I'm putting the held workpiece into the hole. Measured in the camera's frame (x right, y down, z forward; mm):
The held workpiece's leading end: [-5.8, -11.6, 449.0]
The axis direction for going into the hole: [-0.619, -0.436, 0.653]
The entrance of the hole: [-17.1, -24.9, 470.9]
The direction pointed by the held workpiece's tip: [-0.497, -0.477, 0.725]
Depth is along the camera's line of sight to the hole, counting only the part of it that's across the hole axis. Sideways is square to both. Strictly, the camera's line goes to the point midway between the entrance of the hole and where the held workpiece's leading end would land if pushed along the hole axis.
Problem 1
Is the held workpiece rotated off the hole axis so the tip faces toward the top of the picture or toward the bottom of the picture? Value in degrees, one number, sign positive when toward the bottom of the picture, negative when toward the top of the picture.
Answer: -6
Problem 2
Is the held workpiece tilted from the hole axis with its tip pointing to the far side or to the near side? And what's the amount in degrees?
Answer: 6 deg to the far side
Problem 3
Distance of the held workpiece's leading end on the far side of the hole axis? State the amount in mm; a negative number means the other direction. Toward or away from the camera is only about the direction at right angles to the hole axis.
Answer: -5.6
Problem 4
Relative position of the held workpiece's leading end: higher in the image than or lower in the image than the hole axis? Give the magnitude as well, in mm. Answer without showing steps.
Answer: 4.2 mm lower
